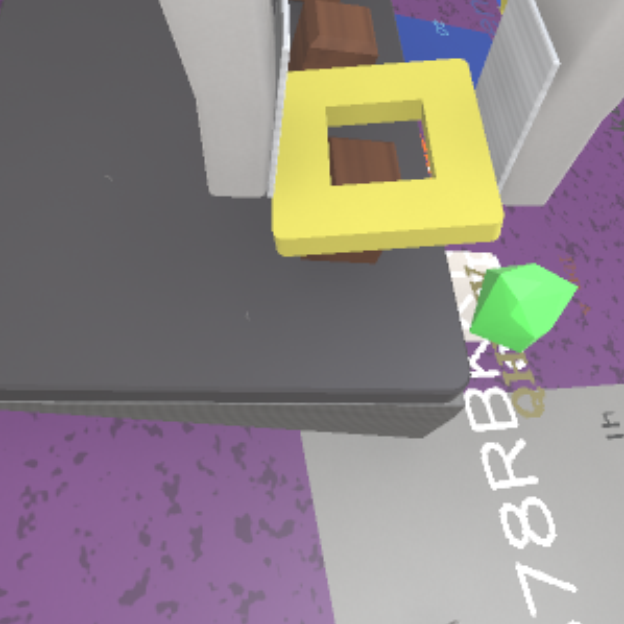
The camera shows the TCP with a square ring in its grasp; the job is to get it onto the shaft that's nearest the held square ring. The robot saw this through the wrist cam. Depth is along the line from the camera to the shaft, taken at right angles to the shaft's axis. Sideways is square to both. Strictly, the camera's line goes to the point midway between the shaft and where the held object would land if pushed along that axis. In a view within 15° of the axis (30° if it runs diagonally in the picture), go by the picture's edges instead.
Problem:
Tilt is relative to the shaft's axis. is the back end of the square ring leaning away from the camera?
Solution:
no
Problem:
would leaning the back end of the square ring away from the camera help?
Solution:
yes
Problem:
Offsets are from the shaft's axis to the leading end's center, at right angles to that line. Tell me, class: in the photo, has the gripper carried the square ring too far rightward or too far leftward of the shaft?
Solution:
It has carried it too far rightward.
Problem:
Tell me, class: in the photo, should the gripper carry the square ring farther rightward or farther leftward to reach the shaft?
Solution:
It should carry it farther leftward.
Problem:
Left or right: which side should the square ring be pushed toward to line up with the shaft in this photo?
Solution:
left
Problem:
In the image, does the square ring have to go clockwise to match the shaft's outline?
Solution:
No.
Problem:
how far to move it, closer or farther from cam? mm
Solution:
farther, 3.7 mm
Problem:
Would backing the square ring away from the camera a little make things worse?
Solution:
No
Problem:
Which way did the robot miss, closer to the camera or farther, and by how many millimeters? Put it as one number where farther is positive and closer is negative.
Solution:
-3.7 mm
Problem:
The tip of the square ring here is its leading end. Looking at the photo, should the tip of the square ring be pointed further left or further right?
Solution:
It should be pointed further left.
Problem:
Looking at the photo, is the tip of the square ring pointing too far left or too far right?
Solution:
It's pointing too far right.
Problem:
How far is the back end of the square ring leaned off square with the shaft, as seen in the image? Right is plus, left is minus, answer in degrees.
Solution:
-16°
